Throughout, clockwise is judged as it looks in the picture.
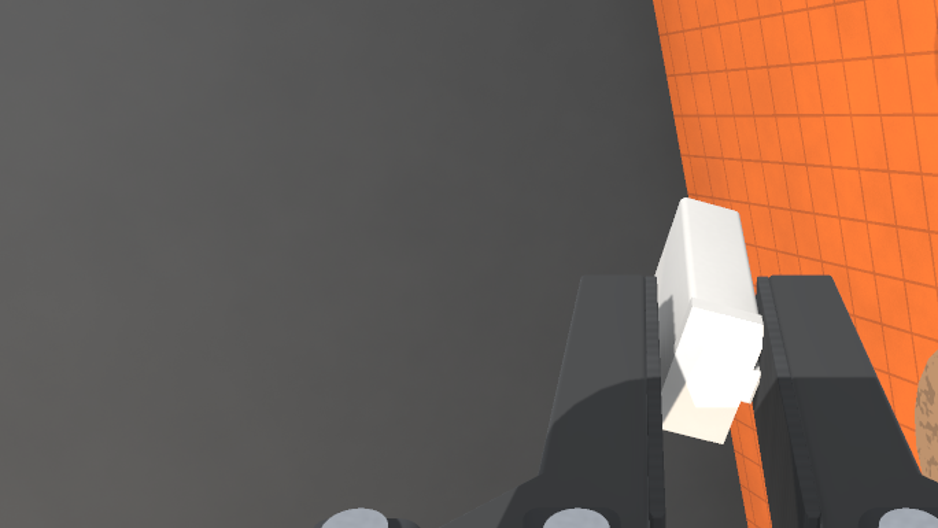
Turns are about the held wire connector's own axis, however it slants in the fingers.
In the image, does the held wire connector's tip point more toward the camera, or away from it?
Away
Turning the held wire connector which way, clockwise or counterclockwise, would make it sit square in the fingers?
Counterclockwise
